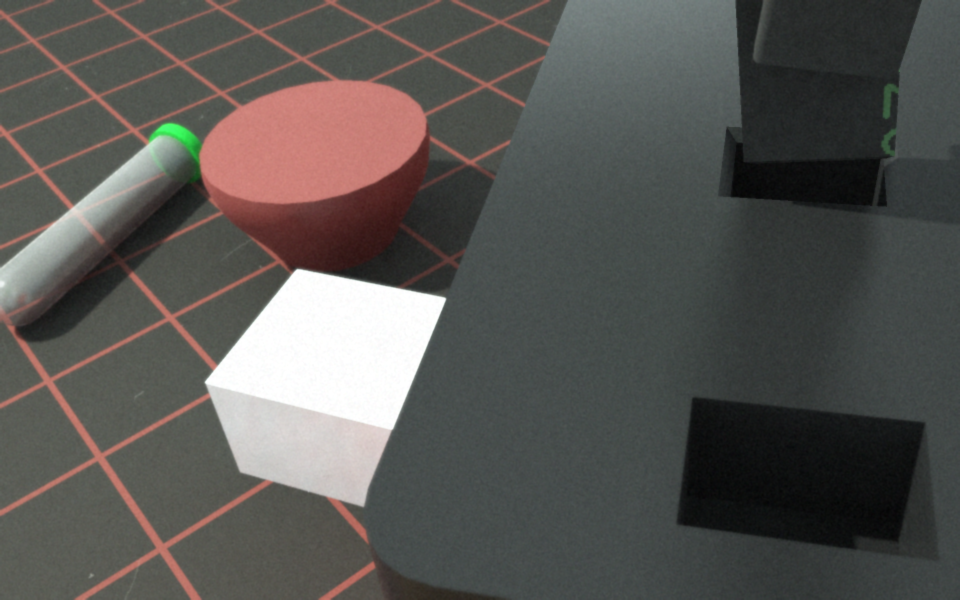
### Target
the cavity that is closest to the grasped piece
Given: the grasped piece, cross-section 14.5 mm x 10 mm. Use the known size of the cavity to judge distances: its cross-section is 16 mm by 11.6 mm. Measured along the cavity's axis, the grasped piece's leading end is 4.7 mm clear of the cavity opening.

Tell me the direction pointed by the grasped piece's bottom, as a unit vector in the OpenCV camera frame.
[0.21, 0.75, 0.63]

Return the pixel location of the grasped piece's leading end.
[817, 138]

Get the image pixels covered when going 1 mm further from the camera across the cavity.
5.1

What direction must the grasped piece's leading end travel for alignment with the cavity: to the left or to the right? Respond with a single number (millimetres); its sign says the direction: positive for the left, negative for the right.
0.5

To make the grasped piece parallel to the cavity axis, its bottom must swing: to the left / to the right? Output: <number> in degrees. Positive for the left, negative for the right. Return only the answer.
6

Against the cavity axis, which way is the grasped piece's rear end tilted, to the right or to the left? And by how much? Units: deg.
Left, 6 deg

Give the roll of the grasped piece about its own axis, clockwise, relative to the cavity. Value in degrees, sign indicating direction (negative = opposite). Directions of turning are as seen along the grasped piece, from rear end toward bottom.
0

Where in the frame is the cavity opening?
[809, 164]

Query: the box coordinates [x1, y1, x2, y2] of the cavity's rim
[730, 133, 889, 199]

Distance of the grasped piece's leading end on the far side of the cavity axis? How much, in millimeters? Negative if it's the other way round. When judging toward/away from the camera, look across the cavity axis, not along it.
-2.2

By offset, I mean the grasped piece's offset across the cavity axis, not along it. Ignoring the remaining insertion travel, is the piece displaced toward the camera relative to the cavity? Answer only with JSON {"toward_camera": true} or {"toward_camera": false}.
{"toward_camera": true}

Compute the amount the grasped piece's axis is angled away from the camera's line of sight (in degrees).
57 deg

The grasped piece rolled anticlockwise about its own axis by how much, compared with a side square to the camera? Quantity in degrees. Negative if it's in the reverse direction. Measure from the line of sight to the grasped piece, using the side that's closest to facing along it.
0

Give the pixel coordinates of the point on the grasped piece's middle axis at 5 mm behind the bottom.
[817, 96]

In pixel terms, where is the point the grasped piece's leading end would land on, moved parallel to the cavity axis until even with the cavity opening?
[812, 176]
